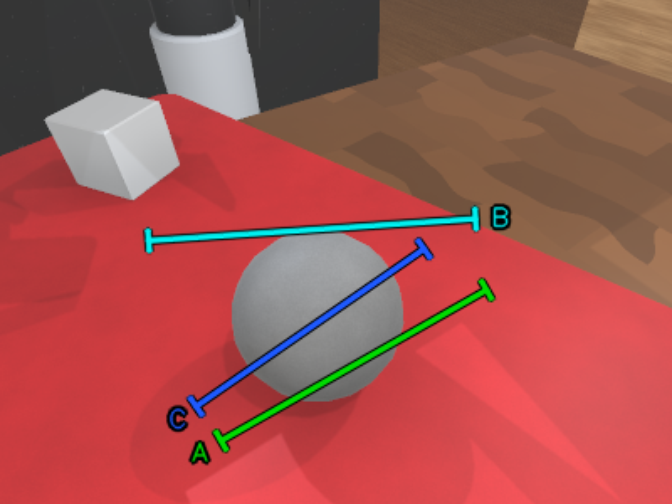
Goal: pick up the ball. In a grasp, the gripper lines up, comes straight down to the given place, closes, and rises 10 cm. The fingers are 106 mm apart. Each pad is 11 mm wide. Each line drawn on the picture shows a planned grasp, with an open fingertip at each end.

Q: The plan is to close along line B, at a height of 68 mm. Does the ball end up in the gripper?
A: No
